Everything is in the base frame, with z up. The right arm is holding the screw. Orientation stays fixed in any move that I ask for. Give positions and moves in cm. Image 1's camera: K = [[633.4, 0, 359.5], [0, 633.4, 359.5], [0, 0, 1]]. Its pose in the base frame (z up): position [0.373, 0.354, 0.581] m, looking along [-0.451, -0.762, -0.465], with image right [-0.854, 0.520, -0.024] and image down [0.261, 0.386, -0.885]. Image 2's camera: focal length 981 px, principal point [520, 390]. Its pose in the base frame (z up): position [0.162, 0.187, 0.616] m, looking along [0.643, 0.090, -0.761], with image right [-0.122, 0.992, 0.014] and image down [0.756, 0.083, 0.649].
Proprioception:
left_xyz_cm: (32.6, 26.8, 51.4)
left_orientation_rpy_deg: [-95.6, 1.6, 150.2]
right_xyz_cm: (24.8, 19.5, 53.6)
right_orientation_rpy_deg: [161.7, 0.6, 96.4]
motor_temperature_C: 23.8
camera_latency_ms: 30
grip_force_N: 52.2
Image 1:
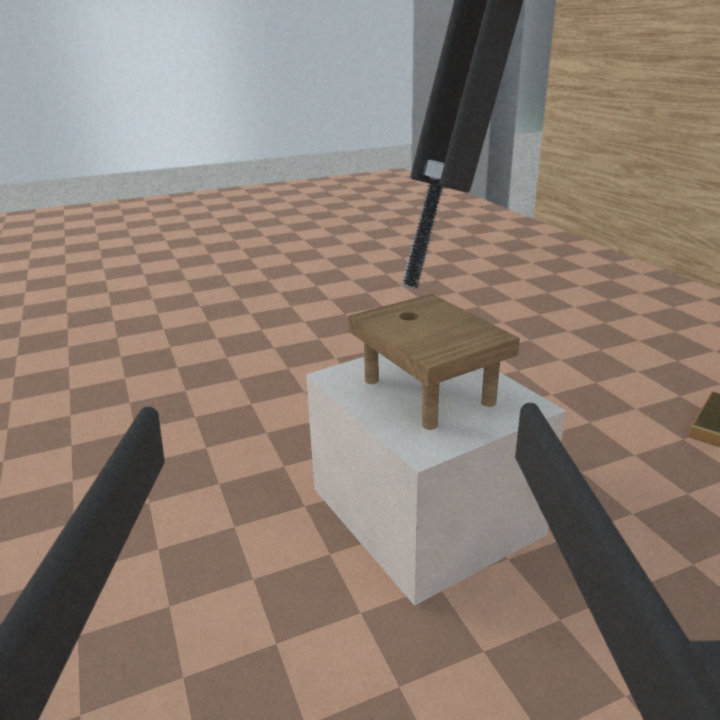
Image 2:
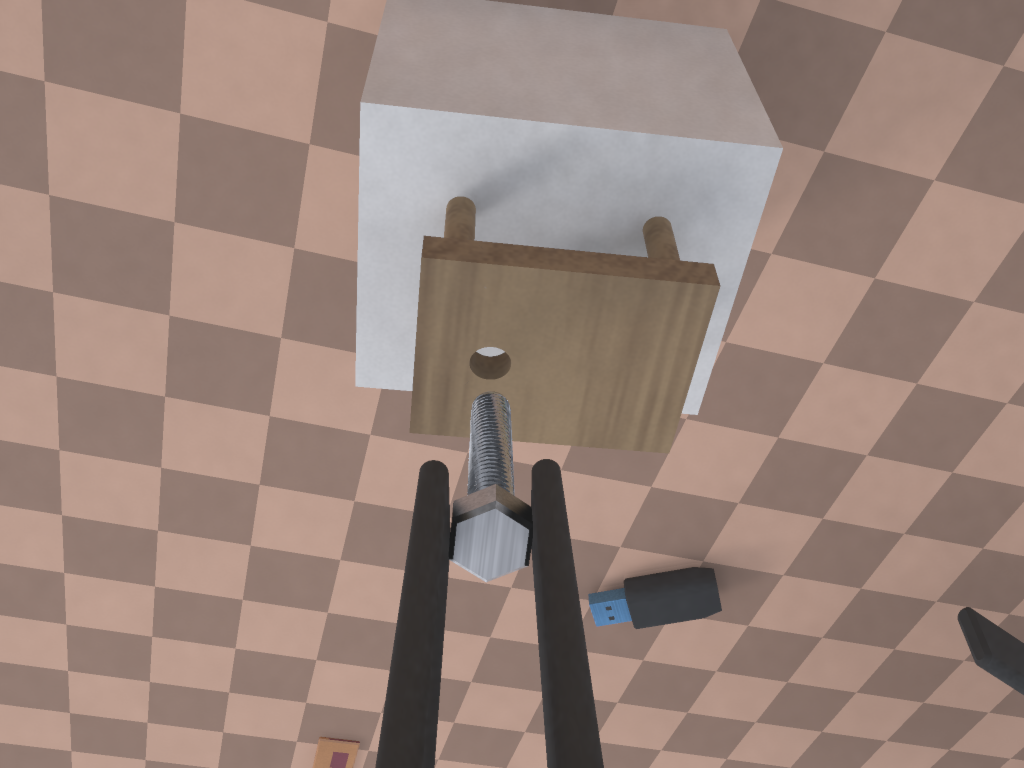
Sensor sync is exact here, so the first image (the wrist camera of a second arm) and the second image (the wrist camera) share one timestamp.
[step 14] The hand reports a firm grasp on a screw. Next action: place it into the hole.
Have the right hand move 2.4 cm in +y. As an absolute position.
(24.8, 21.9, 53.6)
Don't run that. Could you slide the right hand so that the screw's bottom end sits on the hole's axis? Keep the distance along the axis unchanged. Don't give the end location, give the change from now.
(0.0, 0.0, 0.0)
